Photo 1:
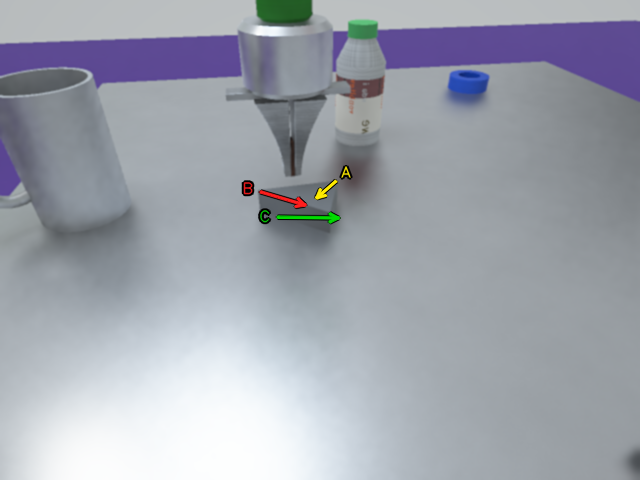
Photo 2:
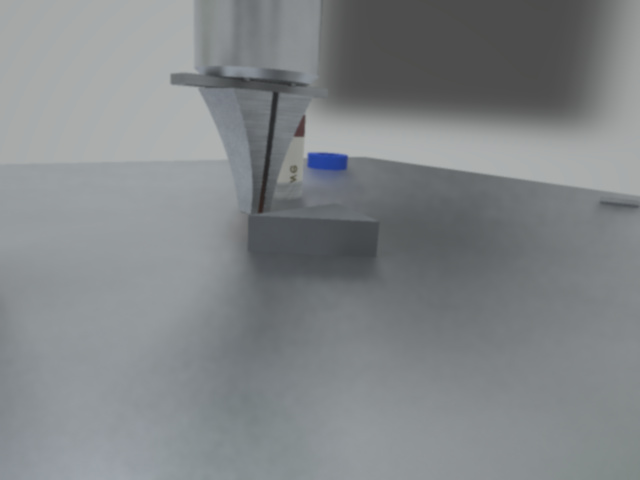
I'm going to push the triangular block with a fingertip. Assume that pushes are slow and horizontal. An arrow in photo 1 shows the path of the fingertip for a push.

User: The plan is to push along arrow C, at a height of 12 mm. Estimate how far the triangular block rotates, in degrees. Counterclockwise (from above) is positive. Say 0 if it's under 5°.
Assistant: 22
